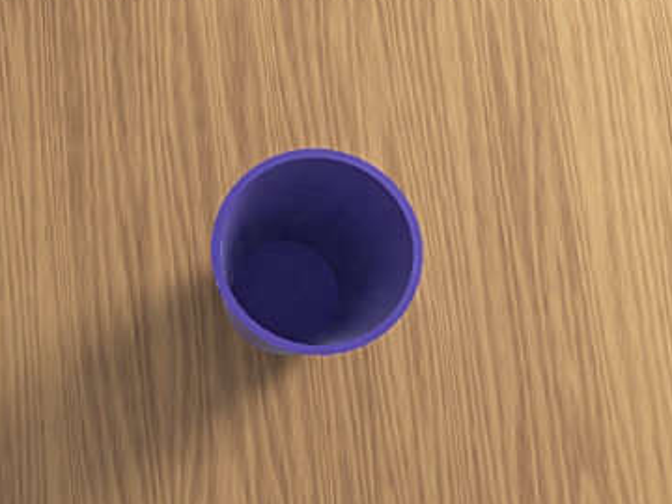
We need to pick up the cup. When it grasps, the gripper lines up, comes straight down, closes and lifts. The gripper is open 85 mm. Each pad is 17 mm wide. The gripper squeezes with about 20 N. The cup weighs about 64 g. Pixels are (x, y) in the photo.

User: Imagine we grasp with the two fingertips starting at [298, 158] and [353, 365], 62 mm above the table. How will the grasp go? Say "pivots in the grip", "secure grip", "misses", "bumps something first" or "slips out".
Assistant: secure grip
